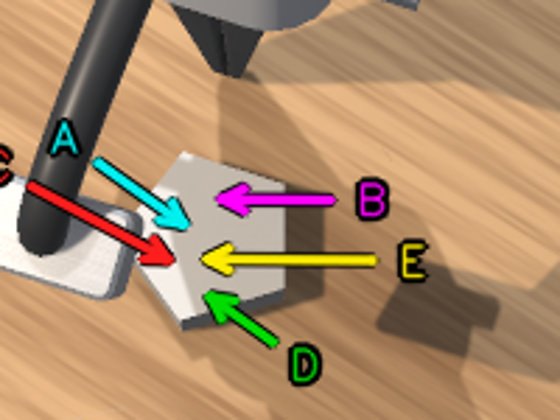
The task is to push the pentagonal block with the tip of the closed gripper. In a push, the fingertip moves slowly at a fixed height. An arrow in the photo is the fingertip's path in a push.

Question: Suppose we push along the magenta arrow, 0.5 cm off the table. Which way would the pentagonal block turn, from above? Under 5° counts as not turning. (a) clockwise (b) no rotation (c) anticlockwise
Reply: c
